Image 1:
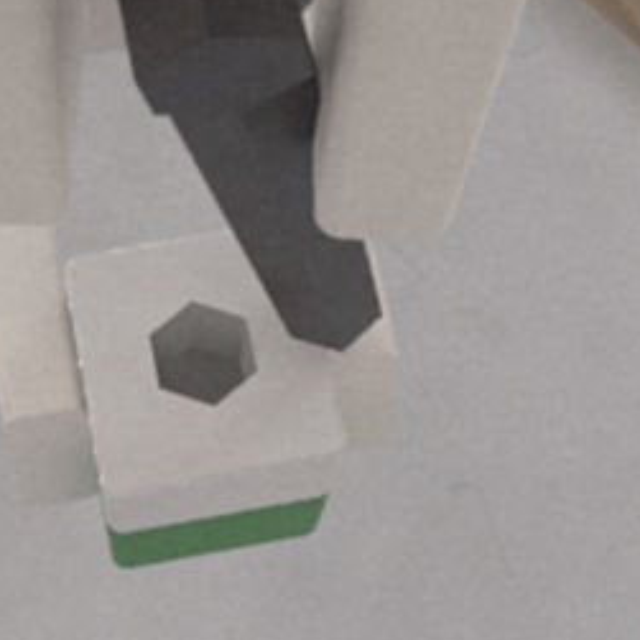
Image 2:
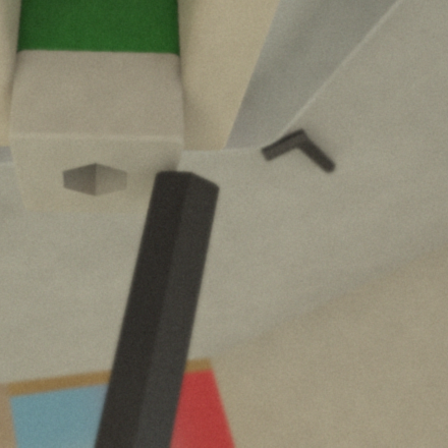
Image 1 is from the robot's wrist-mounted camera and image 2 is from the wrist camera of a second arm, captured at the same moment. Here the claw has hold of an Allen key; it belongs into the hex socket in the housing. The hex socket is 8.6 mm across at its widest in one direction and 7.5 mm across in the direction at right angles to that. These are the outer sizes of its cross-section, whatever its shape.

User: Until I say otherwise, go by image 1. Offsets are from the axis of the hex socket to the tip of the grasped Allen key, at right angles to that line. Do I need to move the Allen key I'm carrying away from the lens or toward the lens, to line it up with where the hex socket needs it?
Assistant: I need to move it toward the lens.
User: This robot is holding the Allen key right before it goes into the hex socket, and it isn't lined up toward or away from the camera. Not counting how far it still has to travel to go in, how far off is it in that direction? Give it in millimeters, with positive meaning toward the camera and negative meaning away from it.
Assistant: -5 mm
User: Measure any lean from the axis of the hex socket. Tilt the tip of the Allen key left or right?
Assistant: Left
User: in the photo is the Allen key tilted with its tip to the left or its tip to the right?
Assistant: right
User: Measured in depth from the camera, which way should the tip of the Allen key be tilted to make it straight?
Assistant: Toward the camera
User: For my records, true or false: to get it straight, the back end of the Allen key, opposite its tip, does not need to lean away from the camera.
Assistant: False
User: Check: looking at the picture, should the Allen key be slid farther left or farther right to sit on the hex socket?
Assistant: Farther left
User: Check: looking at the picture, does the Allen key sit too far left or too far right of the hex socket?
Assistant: Too far right
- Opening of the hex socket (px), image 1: [203, 353]
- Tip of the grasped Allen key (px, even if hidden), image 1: [331, 302]
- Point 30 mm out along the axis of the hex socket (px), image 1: [214, 170]
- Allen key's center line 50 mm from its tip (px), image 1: [224, 34]
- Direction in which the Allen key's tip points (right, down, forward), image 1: [0.16, 0.23, 0.96]
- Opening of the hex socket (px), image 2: [95, 180]
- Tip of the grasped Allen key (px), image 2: [186, 182]
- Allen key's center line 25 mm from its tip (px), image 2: [138, 413]
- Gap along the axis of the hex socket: 1 mm
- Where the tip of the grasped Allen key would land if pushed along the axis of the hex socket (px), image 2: [185, 175]
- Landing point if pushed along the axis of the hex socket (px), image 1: [330, 307]
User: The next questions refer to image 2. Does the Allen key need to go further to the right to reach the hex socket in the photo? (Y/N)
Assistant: N
